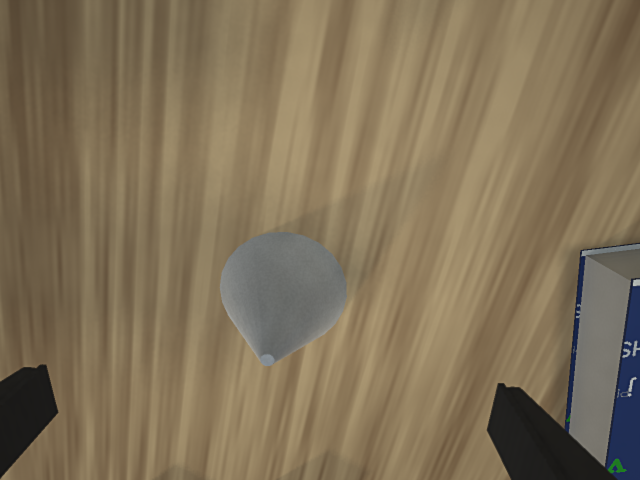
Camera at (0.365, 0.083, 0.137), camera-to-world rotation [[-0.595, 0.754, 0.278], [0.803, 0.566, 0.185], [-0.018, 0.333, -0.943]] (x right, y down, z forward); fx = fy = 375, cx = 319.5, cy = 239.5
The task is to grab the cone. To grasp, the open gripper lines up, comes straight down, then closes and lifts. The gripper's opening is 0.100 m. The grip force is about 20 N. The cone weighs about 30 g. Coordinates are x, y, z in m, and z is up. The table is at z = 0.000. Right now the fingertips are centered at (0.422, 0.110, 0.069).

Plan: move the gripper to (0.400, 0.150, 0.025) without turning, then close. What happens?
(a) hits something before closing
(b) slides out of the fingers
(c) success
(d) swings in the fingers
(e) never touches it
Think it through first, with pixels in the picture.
Open fingertips: (276, 313) and (571, 325)
Their height above the table: 0.025 m
Way in: a finger hits the cone at (264, 363).
Answer: a

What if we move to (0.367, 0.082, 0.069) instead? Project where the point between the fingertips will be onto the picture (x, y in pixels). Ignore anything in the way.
(315, 114)

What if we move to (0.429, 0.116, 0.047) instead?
(287, 368)

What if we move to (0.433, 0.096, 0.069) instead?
(196, 397)

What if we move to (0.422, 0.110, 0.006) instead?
(294, 278)

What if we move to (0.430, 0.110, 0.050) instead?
(266, 367)

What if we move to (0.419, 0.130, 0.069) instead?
(350, 432)

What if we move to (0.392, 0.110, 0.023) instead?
(343, 234)
